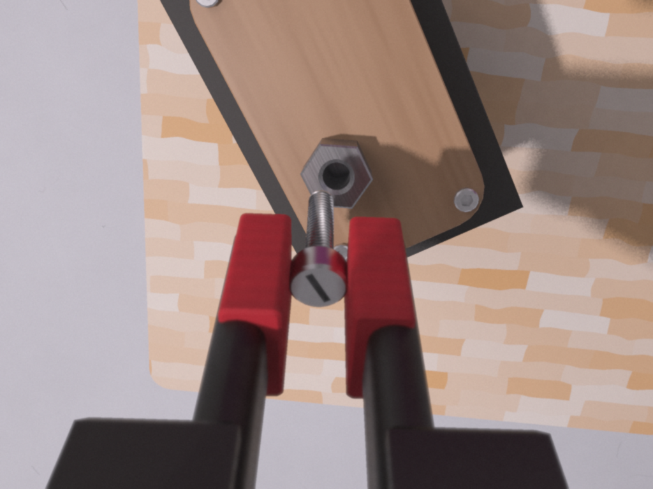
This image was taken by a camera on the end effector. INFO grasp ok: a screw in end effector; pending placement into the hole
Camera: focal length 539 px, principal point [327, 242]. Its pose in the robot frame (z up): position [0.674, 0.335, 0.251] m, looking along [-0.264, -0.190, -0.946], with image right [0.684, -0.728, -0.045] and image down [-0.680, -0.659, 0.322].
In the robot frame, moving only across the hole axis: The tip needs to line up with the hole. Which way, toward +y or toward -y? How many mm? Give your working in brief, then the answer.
Move to the right ≈ 2.5 mm, along [0.69, -0.73, 0.00]
Move toward the bottom of the picture ≈ -1.7 mm, along [-0.73, -0.69, 0.00]
y: 2.5 × -0.73 + -1.7 × -0.69 = -0.7 mm
Final answer: -y, 0.7 mm

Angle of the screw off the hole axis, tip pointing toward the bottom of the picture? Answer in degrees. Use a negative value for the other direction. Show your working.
Tip at [321, 200]
20 mm back along its center line: [318, 270]
If it were straight, that would be at [314, 231]
The difference has a component of 40.7 px toward the bottom of the picture
At about 5.85 px/mm, that's 40.7 / 5.85 = 7.0 mm
Its rear end leans asin(7.0 / 20) = 20° that way, so its tip points toward the top of the picture
Final answer: -20

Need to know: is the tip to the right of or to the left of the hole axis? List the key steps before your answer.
Tip at [321, 200], hole at [336, 177]
Gap along the axis ≈ 13.7 mm
Pushed straight in, it lands at [324, 184]
Its miss has a component of 11.7 px to the left
Scale that way ≈ 4.63 px/mm
Offset = 11.7 / 4.63 = 2.5 mm
Final answer: Left

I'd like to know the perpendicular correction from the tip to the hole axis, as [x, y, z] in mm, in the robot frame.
[3.0, -0.7, 0.0]

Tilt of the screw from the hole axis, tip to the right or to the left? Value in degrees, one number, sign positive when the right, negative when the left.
-2

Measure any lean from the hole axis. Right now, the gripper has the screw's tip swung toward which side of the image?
Left

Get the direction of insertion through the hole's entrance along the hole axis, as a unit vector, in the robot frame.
[0.00, 0.00, -1.00]

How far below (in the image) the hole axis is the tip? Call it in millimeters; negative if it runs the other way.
1.7

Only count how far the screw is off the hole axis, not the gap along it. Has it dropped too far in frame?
Yes

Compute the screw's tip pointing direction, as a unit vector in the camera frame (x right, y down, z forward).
[0.01, -0.63, 0.78]
